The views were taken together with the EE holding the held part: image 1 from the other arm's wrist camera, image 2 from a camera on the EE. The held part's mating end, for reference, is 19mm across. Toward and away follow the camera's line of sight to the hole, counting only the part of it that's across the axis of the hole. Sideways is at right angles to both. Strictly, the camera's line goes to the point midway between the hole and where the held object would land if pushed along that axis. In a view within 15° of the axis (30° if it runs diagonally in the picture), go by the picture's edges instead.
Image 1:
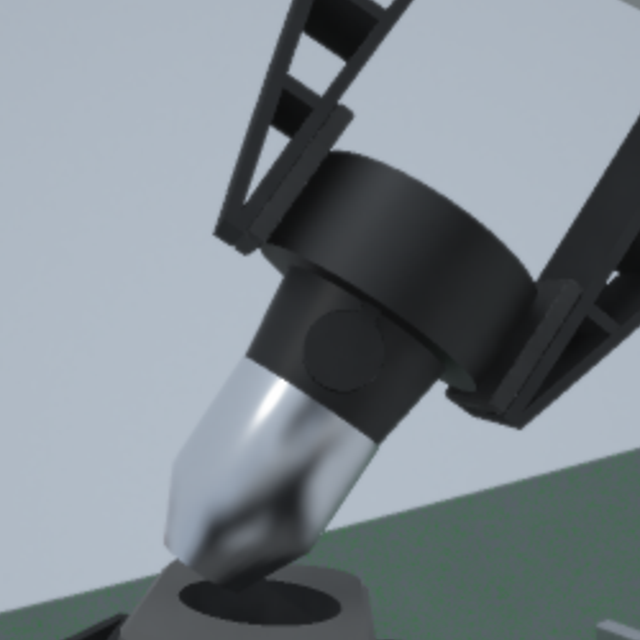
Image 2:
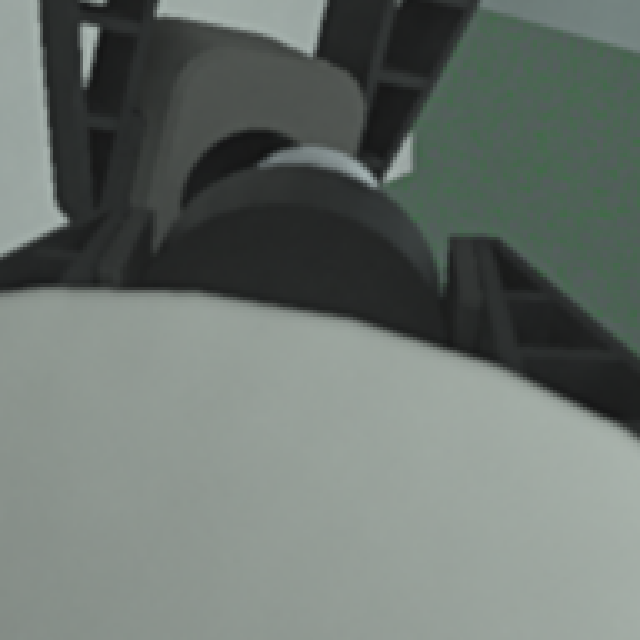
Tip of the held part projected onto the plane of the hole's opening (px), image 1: (199, 598)
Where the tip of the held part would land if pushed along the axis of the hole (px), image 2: (301, 191)
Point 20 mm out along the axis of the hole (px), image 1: (274, 433)
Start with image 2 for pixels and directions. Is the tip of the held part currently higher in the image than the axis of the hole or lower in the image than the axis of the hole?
Higher
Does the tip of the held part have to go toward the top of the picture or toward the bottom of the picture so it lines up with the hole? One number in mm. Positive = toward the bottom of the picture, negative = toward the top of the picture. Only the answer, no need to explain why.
5.0
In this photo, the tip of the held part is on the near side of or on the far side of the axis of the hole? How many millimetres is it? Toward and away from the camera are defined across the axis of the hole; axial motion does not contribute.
5.4 mm to the far side
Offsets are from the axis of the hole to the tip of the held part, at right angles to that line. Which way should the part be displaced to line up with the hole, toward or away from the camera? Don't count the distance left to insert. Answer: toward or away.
toward
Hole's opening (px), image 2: (250, 200)
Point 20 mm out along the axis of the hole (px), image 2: (317, 252)
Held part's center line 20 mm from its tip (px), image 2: (304, 254)
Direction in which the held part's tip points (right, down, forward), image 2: [0.02, -0.16, 0.99]
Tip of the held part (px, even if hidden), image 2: (314, 200)
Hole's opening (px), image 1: (260, 600)
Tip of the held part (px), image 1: (201, 566)
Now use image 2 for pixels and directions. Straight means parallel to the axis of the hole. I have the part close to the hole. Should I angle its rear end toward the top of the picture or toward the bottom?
Top
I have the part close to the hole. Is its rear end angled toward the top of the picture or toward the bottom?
Bottom
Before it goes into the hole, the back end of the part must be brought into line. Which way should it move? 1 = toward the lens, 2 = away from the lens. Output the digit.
2
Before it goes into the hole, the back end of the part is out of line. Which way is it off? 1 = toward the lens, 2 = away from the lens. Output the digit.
1
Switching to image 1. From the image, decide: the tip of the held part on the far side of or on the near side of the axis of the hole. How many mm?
1.6 mm to the near side
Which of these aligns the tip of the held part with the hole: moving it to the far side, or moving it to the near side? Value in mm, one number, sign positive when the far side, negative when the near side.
1.6
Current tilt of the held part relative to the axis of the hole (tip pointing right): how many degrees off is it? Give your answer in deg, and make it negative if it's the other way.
-29
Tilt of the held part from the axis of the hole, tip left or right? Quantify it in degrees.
29 deg left
